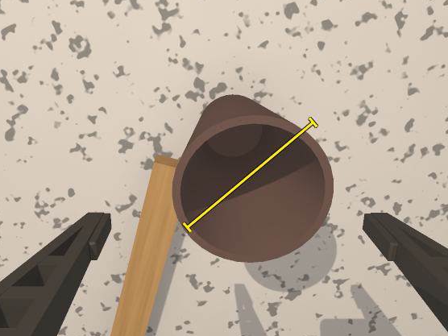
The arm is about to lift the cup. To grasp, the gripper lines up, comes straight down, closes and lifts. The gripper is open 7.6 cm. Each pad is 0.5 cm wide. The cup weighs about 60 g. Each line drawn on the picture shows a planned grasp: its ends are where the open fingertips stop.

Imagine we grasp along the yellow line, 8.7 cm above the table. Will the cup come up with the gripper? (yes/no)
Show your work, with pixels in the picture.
Open fingertips: (187, 227) and (313, 122)
Way in: clear.
The fingers overlap it by 1.5 cm from their tips.
Width at the pads: 6.6 cm
Once gripped, the pads press on it head-on.
Weight: about 60 g
Center of mass: (239, 151), 0.3 cm horizontally from the middle of where it's gripped
The pads can hold that.
Answer: yes
